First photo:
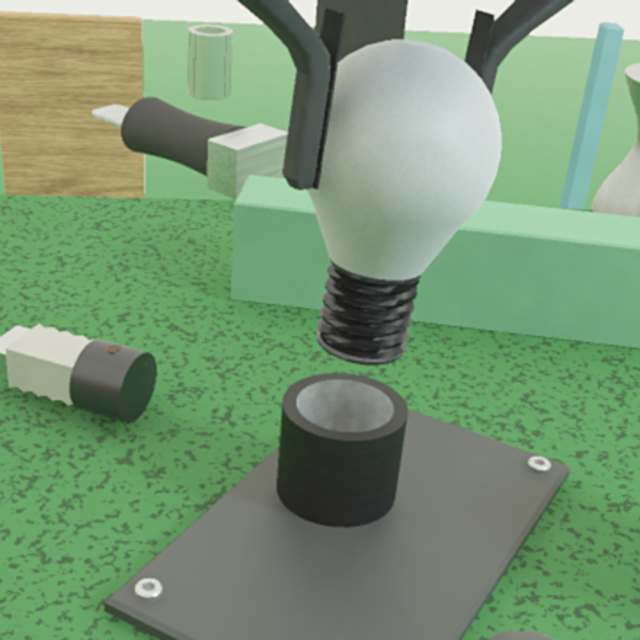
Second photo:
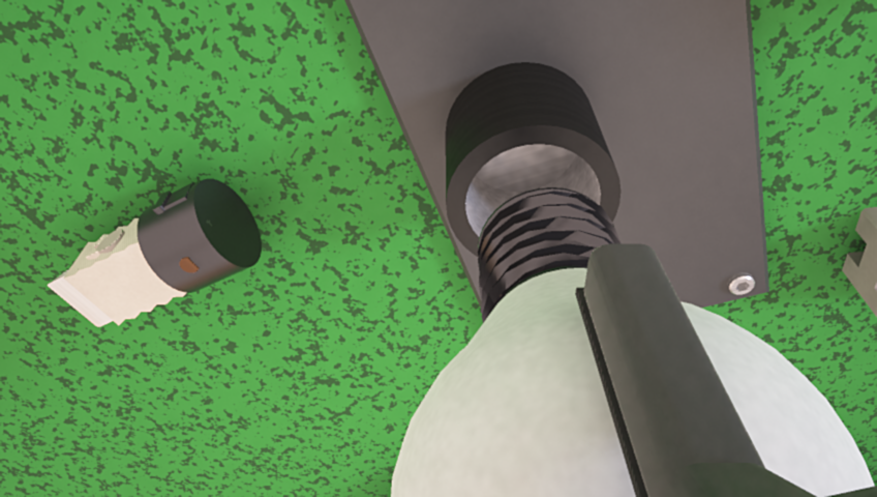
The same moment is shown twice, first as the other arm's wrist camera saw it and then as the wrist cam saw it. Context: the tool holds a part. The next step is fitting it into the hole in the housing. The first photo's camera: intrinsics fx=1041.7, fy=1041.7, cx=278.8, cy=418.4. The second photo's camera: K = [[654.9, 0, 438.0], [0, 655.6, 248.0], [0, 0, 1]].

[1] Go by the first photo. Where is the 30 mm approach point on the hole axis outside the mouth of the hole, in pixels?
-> [360, 259]

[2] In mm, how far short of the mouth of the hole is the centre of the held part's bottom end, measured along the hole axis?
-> 12.2 mm

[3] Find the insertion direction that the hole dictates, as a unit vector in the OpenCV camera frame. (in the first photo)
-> [-0.06, 0.83, 0.55]

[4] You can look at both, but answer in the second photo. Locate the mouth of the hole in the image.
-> [532, 203]

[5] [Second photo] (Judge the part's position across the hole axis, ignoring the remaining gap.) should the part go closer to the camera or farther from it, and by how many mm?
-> farther from the camera, 2.2 mm

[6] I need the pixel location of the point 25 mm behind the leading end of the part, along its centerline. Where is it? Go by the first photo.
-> [384, 217]

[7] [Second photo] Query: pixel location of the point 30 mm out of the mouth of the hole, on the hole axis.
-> [564, 370]

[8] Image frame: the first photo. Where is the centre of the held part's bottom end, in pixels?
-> [359, 345]

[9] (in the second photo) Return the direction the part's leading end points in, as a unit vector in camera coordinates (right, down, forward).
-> [-0.01, -0.55, 0.84]

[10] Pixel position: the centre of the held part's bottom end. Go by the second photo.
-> [544, 245]

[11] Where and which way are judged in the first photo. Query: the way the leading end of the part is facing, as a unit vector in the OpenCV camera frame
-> [-0.13, 0.85, 0.50]

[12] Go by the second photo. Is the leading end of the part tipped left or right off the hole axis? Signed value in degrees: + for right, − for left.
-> -2

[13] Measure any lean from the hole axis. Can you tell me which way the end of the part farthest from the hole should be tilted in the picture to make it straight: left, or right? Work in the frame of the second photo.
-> Left

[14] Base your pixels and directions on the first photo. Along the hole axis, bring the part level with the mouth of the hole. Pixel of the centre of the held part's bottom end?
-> [353, 401]

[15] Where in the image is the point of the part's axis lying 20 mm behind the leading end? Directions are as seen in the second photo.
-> [574, 358]

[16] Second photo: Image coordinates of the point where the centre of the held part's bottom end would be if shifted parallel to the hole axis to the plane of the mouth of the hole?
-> [533, 190]

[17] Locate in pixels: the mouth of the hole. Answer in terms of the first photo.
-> [345, 405]

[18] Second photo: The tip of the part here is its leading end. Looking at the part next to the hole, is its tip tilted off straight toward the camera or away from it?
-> Its tip is tilted off away from the camera.

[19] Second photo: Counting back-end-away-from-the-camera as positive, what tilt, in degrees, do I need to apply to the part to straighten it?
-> 5 degrees

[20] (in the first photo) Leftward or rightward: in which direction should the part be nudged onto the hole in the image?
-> Leftward

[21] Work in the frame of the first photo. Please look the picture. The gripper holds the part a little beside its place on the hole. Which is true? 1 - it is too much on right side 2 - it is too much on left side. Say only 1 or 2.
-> 1
